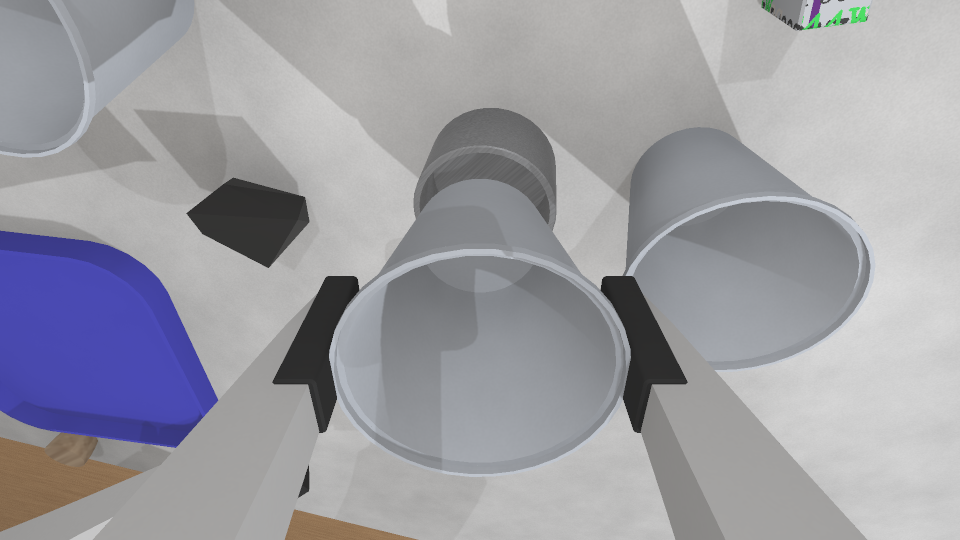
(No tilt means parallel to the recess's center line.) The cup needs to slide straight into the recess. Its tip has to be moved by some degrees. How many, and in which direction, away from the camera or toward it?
9 degrees, toward the camera.
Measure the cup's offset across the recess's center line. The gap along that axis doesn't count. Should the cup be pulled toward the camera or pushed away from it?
pulled
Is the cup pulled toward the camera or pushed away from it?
pushed
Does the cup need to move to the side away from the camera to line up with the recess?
No
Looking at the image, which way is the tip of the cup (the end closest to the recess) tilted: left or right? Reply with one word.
left
